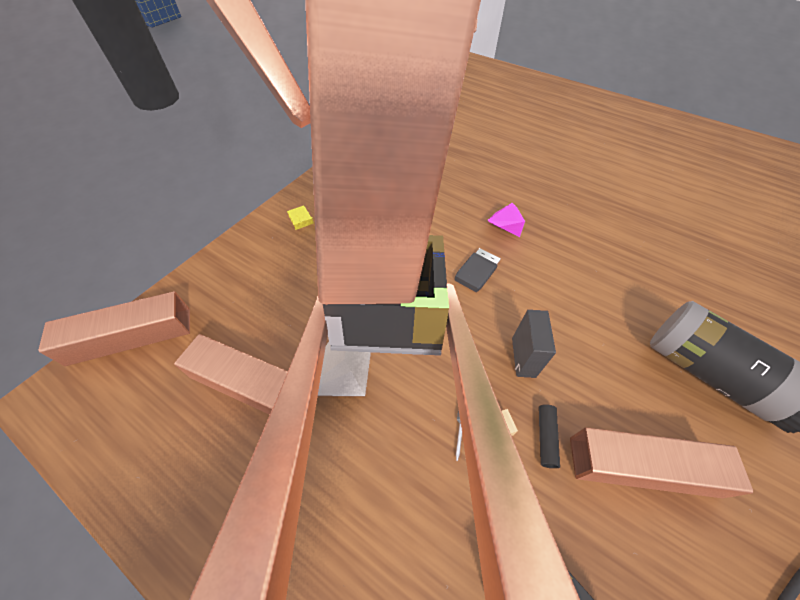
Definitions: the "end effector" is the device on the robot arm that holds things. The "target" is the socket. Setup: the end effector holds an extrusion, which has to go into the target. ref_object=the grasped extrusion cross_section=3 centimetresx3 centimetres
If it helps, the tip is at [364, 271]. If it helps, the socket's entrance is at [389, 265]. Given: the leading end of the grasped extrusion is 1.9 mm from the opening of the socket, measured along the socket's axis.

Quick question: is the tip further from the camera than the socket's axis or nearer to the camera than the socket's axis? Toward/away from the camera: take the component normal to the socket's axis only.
nearer

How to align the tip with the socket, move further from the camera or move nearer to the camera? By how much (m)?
further, 0.005 m

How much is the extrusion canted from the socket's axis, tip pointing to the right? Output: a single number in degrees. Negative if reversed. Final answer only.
-5.8

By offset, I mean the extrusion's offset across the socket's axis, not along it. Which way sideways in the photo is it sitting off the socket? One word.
left

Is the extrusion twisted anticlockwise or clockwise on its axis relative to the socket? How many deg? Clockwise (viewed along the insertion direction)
anticlockwise, 10.2°

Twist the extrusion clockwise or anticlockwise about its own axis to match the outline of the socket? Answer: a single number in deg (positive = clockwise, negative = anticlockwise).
10.2

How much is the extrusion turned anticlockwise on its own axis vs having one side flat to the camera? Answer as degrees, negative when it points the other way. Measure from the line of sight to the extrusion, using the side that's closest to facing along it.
6.9

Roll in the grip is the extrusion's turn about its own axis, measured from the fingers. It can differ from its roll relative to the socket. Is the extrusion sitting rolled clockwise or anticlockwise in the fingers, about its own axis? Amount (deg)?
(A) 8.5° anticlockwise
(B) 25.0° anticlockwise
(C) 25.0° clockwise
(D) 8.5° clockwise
C

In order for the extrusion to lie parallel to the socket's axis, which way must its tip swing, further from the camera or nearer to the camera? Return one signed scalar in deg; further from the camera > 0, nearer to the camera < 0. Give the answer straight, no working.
-0.9

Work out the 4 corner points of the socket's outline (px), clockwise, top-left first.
[351, 238], [432, 241], [434, 298], [338, 293]

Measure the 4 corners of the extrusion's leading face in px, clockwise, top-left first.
[319, 243], [402, 245], [416, 303], [318, 304]

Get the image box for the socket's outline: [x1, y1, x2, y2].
[338, 238, 434, 298]

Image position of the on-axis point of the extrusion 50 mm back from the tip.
[377, 112]

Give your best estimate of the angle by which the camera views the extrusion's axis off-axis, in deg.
49.4°

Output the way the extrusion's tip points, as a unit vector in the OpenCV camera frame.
[-0.13, 0.70, 0.70]

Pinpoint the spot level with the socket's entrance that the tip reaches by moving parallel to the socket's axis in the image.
[365, 275]

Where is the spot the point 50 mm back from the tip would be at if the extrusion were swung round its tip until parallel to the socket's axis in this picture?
[355, 109]
